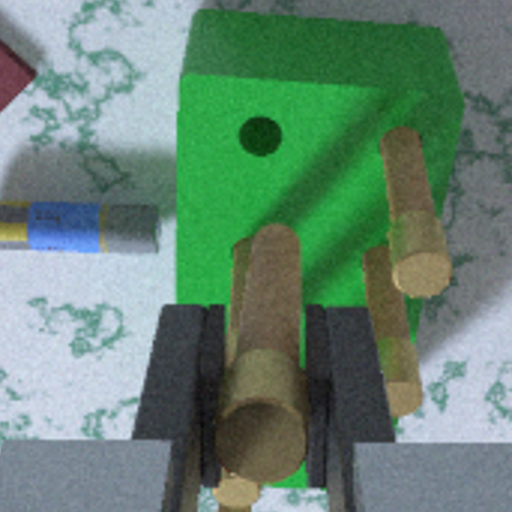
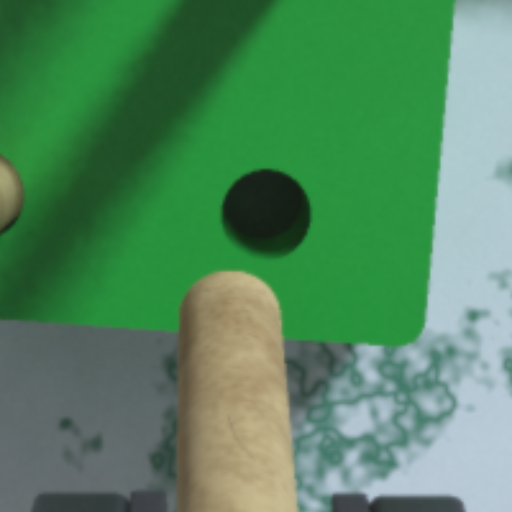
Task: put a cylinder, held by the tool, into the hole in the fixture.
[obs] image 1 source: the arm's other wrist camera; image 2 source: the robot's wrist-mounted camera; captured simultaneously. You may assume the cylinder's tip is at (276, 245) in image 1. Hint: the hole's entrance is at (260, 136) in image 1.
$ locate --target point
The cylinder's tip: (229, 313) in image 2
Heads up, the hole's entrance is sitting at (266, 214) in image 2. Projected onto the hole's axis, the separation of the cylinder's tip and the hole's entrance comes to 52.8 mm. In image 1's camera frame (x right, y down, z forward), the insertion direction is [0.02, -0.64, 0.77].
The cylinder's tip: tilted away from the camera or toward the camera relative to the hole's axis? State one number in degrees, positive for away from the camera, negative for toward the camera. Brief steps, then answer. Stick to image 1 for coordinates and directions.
If it were straight, the cylinder would be seen about 34° from end-on
It's seen about 17° from end-on
Its tail end leans 34 - 17 = 17° toward the camera, so its tip points away from the camera
Answer: +17

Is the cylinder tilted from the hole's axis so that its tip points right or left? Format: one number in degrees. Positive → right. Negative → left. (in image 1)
+1

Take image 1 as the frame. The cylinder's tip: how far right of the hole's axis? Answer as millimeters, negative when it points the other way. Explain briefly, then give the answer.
Tip at (276, 245), hole at (260, 136)
Gap along the axis ≈ 52.8 mm
Pushed straight in, it lands at (279, 117)
Its miss has a component of 18.0 px right
Scale that way ≈ 4.25 px/mm
Offset = 18.0 / 4.25 = 4.2 mm
Answer: +4.2

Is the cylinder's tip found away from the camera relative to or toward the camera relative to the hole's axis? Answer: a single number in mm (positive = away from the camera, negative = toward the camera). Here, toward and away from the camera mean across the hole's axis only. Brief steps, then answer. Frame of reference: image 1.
Tip at (276, 245), hole at (260, 136)
Gap along the axis ≈ 52.8 mm
Pushed straight in, it lands at (279, 117)
Its miss has a component of 19.4 px toward the camera
Scale that way ≈ 3.87 px/mm
Offset = 19.4 / 3.87 = 5.0 mm
Answer: -5.0

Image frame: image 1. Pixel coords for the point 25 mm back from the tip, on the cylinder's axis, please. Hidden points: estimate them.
(273, 288)

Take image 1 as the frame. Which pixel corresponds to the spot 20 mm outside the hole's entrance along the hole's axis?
(258, 180)

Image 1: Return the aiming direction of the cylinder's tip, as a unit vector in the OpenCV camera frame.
[0.03, -0.38, 0.93]

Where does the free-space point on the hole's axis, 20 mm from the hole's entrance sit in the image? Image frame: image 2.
(269, 229)

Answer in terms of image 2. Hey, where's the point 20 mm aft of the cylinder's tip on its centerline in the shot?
(233, 413)

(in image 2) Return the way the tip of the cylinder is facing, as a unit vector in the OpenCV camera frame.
[-0.03, -0.52, 0.85]

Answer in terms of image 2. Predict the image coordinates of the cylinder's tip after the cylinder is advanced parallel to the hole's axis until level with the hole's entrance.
(228, 256)
